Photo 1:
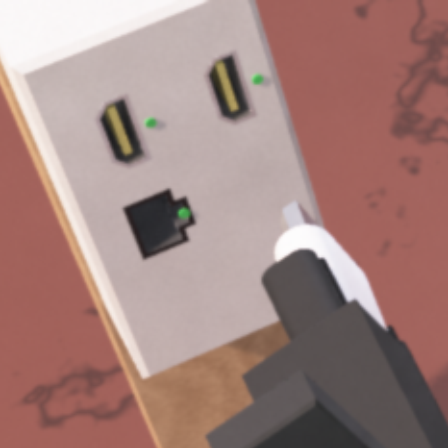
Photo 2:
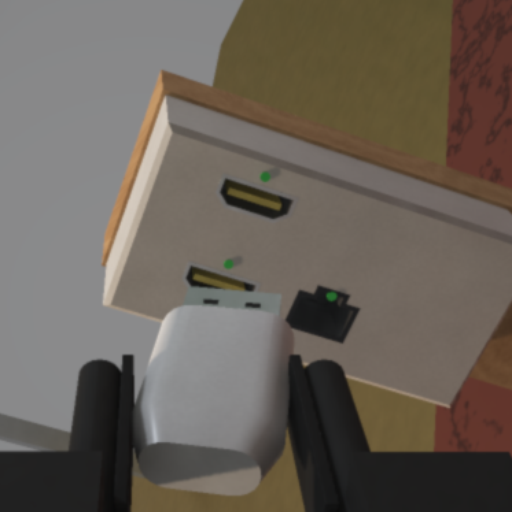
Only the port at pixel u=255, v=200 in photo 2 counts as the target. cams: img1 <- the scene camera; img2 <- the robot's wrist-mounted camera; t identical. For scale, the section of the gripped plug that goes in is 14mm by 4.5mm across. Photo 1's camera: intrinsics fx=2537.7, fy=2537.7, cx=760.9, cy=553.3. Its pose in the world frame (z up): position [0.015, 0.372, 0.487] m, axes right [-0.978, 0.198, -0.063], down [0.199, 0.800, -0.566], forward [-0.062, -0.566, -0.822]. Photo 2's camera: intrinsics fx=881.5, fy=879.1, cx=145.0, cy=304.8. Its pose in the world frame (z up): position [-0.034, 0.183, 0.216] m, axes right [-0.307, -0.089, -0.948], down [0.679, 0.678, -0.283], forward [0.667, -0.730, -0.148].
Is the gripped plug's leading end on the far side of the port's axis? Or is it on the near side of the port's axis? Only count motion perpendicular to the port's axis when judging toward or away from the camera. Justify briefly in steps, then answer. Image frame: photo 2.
Photo 2: tip at [234, 302], port at [255, 200]
Photo 1: tip at [308, 234], port at [228, 90]
Let g be the gap along the axis, d the offset away from photo 2's camera, and s the offset to the right in photo 2
s ≈ -7.8 mm
In photo 2 it looks 13.6 mm out along the axis: 0.37 g + 0.93 d + 0.06 s = 13.6
In photo 1 it looks 25.7 mm out along the axis: 0.69 g + 0.32 d + 0.65 s = 25.7
Solving: g = 46.1 mm, d = -3.2 mm
Answer: Near side

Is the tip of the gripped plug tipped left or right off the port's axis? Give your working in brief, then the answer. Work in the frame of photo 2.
Tip at [234, 302]
30 mm back along its center line: [208, 424]
If it were straight, that would be at [257, 413]
The difference has a component of 50.0 px left
At about 8.18 px/mm, that's 50.0 / 8.18 = 6.1 mm
Its rear end leans asin(6.1 / 30) = 12° that way, so its tip points right
Answer: Right

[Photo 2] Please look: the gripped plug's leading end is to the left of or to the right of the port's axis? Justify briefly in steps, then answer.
Tip at [234, 302], port at [255, 200]
Gap along the axis ≈ 46.3 mm
Pushed straight in, it lands at [212, 196]
Its miss has a component of 39.7 px left
Scale that way ≈ 5.07 px/mm
Offset = 39.7 / 5.07 = 7.8 mm
Answer: Left

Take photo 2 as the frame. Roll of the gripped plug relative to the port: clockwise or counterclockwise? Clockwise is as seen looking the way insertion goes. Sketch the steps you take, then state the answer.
Across its tip, its midline runs from [188, 298] to [280, 306]
Matched to the port, that would run from [191, 285] to [277, 318]
So it's rolled about 19° counterclockwise
Answer: Counterclockwise
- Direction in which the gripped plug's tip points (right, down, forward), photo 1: [-0.34, -0.66, 0.67]
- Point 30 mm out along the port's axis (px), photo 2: [275, 262]
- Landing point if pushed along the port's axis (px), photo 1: [207, 59]

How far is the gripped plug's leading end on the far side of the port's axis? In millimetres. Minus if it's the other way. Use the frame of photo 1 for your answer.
-8.4

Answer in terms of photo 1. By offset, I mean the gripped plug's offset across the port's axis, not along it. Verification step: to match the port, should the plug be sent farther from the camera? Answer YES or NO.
YES
